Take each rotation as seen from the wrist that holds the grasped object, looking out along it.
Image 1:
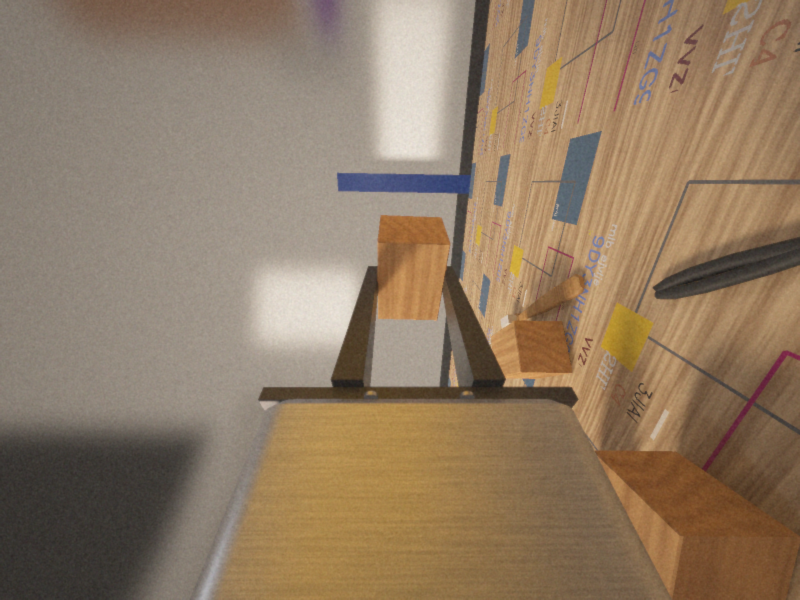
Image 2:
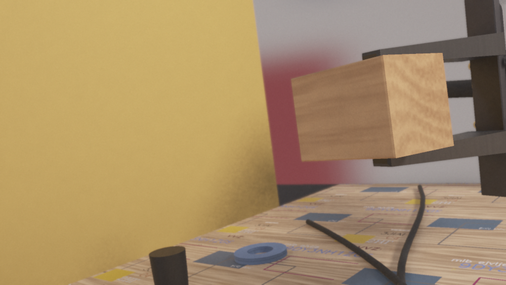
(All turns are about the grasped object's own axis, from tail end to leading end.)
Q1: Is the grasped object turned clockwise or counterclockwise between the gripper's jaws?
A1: Clockwise
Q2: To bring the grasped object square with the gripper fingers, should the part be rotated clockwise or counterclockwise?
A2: Counterclockwise
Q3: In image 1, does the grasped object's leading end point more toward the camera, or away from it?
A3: Away
